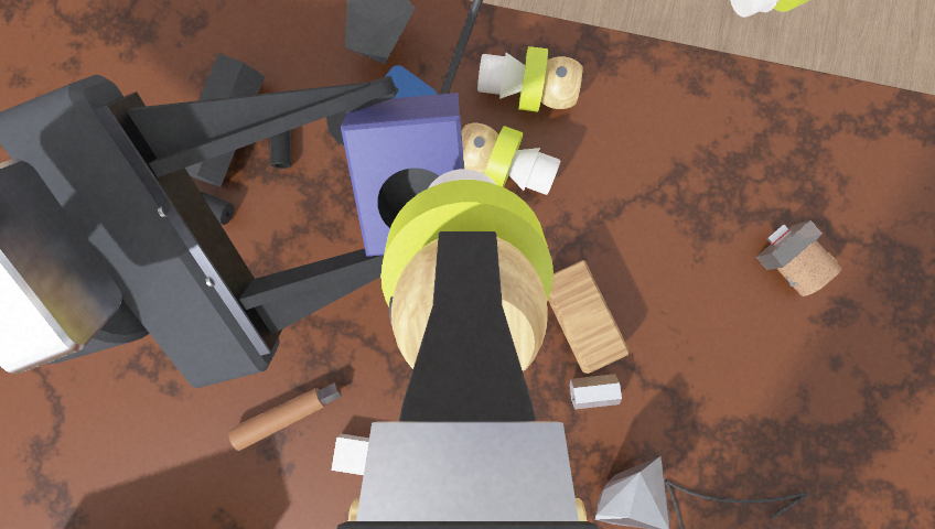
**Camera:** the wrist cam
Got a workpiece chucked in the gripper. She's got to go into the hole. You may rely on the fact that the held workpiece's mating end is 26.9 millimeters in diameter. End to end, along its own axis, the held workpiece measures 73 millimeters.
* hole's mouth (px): (416, 204)
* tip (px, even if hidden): (463, 205)
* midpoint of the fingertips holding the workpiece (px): (467, 310)
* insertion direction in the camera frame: [-0.03, -0.51, 0.86]
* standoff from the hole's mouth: 15.1 mm
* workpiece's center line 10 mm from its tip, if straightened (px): (464, 219)
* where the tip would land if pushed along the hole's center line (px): (462, 188)
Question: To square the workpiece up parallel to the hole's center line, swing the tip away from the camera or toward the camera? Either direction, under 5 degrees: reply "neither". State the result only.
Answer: neither
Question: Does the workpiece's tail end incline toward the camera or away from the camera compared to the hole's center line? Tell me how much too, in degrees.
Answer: 0 degrees
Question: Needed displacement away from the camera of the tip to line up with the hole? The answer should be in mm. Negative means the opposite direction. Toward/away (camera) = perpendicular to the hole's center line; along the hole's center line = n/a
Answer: 7.1
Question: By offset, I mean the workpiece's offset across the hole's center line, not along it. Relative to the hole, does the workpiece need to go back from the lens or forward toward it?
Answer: Back from the lens, 7.1 mm.
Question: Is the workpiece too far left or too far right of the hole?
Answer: right
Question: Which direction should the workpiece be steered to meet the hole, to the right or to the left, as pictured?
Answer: It should be steered to the left.
